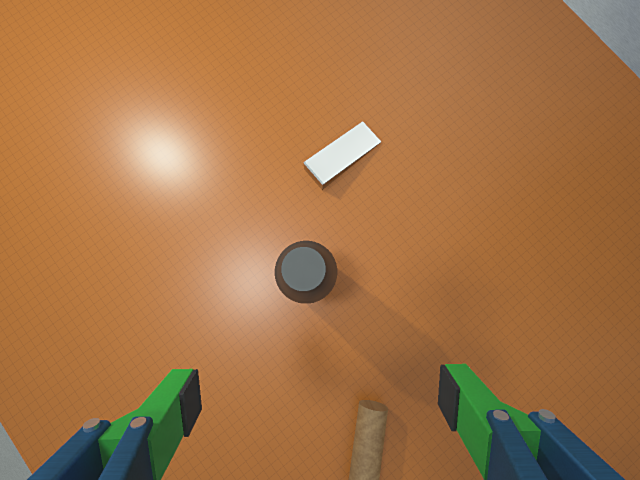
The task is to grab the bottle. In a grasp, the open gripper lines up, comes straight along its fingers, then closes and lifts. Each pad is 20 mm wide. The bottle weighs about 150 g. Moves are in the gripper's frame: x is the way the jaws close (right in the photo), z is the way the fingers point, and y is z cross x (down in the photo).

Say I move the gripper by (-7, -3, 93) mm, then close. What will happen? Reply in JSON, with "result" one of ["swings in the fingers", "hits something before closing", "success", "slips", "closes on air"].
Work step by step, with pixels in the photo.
Open fingertips: (235, 298) and (380, 296)
Their height above the table: 116 mm
Way in: clear.
The fingers overlap it by 12 mm from their tips.
They meet a corner or a slope.
That's too steep for friction to hold.
Answer: {"result": "slips"}
